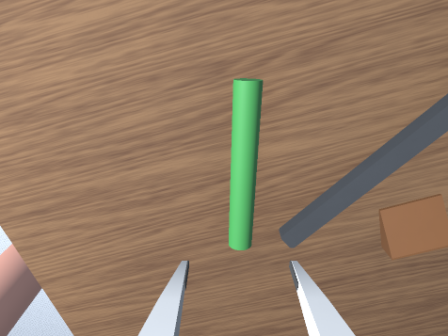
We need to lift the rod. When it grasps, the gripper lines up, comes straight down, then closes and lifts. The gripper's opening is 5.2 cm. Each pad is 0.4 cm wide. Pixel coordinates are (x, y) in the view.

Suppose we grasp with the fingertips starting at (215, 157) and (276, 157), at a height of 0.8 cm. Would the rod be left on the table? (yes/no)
no
